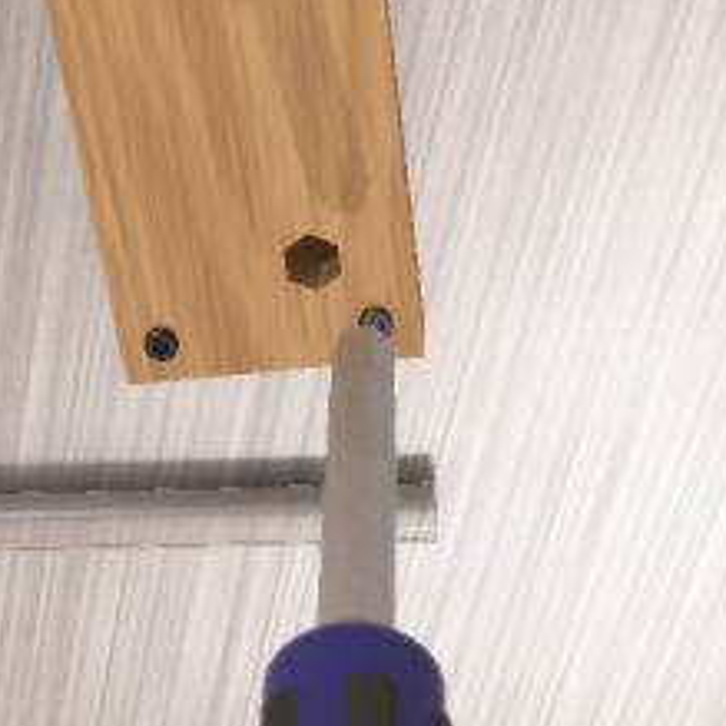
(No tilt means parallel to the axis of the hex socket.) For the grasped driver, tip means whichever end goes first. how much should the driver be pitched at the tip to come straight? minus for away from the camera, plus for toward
-4.9°

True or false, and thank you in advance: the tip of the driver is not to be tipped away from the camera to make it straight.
False

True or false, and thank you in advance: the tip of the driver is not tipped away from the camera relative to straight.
True

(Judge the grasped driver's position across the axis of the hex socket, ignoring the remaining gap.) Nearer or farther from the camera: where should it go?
nearer

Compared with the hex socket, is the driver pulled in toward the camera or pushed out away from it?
Pushed out

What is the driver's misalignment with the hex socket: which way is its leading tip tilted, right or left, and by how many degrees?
Left, 1.6 degrees

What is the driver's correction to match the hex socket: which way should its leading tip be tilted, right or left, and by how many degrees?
Right, 1.6 degrees

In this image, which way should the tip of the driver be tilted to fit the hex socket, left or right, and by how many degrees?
Right, 1.6 degrees

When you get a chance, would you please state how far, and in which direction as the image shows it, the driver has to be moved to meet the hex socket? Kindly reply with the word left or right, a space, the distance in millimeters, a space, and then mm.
left 7 mm
